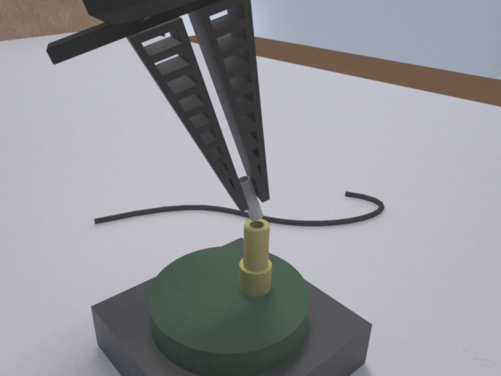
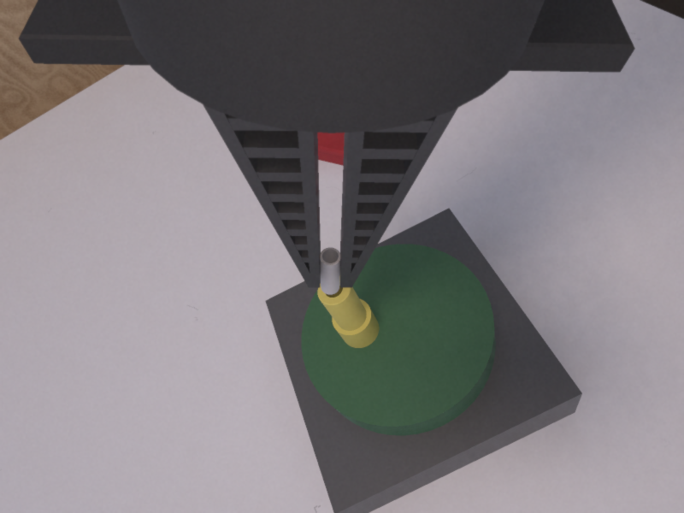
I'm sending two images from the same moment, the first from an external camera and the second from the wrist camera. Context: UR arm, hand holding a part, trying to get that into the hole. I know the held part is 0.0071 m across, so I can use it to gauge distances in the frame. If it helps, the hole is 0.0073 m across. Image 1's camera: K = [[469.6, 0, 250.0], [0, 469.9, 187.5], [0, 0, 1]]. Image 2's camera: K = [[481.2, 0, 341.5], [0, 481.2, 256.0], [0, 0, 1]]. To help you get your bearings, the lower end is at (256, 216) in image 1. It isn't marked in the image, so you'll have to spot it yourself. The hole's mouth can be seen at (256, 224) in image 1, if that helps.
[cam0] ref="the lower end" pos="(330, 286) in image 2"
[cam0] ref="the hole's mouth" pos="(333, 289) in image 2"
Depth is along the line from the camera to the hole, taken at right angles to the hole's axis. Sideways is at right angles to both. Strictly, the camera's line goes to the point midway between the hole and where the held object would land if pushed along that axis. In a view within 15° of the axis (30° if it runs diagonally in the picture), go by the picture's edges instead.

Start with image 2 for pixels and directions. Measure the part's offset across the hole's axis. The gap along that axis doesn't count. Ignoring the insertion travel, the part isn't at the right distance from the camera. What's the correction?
Move it farther from the camera.
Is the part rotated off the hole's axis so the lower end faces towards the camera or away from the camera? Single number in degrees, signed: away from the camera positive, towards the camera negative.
12
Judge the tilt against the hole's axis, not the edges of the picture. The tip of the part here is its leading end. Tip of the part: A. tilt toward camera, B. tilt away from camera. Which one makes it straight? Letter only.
A
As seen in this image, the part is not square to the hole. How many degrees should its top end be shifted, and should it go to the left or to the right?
14 degrees, to the left
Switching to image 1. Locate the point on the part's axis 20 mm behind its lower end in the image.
(244, 184)
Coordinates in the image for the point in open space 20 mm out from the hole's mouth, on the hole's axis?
(258, 189)
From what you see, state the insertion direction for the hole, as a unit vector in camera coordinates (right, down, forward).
[-0.02, 0.89, 0.46]
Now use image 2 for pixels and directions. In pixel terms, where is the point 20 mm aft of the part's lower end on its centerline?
(330, 260)
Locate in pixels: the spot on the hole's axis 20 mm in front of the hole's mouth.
(316, 262)
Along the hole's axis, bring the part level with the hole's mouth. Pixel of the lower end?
(333, 291)
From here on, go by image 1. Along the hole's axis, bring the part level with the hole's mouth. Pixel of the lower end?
(256, 223)
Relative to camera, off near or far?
Far
